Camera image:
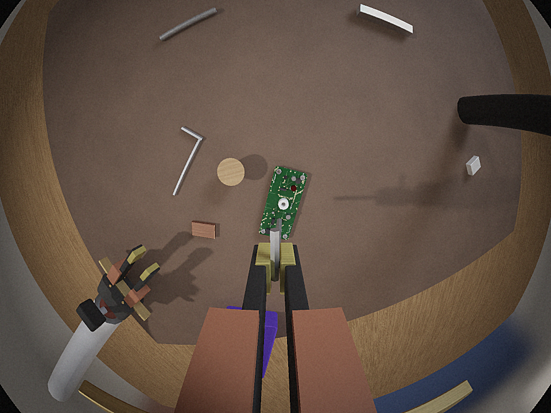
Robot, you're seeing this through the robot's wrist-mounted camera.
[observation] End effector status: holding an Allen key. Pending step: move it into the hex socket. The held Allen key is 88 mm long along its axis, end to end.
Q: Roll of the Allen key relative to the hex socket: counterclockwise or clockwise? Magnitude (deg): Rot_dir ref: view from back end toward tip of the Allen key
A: Can't tell exactly from this view: probably between 5° counterclockwise and 60° counterclockwise. A closer look or another angle would help.

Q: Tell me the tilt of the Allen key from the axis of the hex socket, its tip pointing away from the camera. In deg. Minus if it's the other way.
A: 1

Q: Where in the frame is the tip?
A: (279, 220)

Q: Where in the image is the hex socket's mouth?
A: (283, 204)

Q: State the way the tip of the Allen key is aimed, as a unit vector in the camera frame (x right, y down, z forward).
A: [0.05, -0.32, 0.95]

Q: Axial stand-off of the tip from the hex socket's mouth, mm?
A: Unclear from this far: about 40 to 65 mm. A closer look would settle it.

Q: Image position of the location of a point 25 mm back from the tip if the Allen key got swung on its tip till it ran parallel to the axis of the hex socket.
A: (279, 232)

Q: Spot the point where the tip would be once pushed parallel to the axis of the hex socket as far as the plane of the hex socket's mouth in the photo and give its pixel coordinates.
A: (279, 203)
